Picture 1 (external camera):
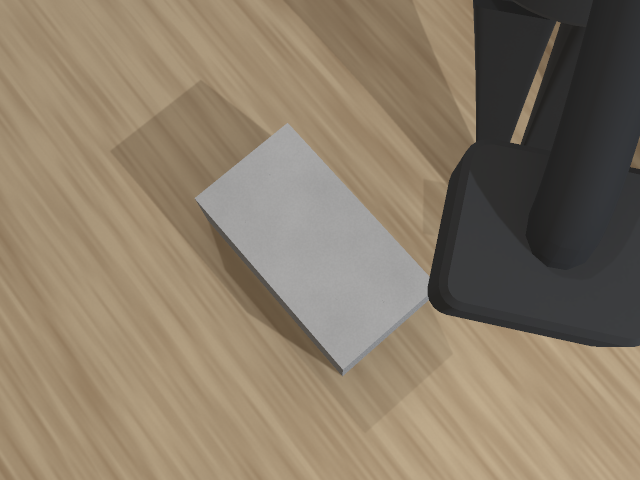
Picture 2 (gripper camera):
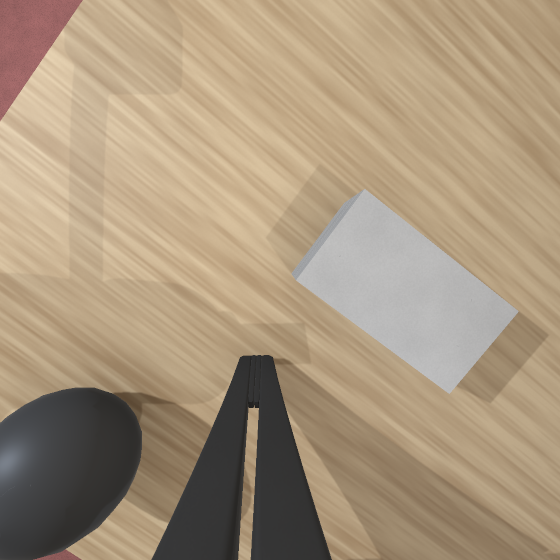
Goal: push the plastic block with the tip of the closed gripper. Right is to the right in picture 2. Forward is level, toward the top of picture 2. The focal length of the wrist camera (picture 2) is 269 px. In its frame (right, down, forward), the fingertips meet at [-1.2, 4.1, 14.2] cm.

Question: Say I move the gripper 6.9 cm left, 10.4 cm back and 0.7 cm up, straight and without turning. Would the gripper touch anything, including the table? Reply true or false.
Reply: false

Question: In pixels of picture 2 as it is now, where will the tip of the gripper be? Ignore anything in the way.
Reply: [128, 551]

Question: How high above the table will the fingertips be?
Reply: 1.3 cm
